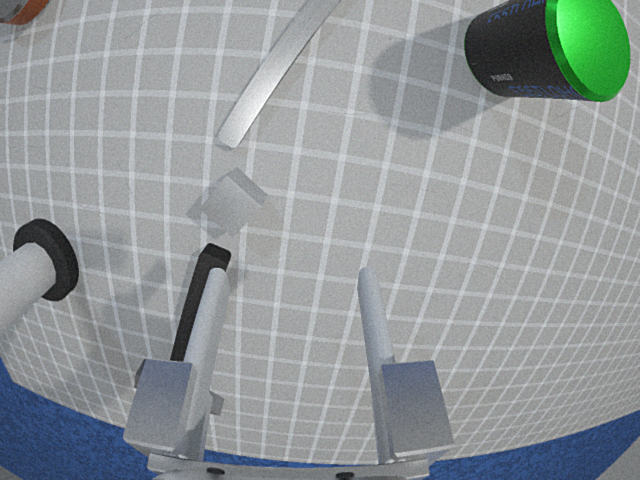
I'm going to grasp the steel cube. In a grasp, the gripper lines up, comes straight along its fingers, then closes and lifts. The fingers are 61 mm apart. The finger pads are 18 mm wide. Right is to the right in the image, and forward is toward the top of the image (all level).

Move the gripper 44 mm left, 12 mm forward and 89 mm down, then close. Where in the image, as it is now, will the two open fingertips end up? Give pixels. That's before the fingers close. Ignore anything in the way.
(197, 204) and (279, 202)

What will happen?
It's held firmly, and lifts cleanly.

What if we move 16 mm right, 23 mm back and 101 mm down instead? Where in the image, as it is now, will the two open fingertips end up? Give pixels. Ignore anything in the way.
(282, 242) and (360, 241)

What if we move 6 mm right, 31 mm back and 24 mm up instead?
(240, 364) and (372, 362)

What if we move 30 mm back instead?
(236, 330) and (354, 330)

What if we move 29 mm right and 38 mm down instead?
(293, 248) and (398, 246)

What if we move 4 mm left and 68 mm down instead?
(245, 230) and (337, 228)

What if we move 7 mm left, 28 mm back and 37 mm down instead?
(236, 291) and (336, 290)

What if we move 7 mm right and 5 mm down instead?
(245, 276) and (371, 274)

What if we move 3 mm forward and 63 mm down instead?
(250, 228) and (345, 226)
